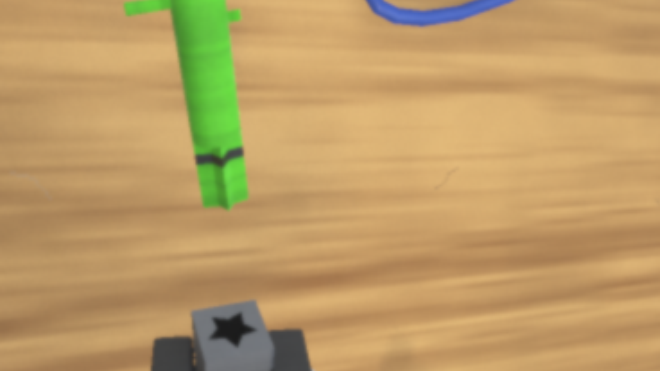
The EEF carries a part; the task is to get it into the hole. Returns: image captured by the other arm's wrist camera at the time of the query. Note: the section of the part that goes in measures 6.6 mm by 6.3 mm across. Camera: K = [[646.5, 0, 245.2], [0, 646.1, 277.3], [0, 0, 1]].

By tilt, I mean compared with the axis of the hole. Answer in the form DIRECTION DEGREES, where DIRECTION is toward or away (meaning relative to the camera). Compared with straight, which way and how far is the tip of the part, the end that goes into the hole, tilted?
toward 4
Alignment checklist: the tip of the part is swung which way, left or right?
right
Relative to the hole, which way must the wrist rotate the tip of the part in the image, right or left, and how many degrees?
Left, 6 degrees
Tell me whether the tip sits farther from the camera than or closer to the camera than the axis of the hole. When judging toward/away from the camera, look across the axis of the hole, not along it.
farther
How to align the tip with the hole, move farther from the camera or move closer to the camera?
closer
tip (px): (224, 200)
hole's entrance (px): (231, 328)
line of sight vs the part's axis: 60°
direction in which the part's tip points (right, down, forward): [0.10, 0.80, 0.60]
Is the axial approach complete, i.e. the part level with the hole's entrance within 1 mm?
no
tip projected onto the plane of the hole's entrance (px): (227, 314)
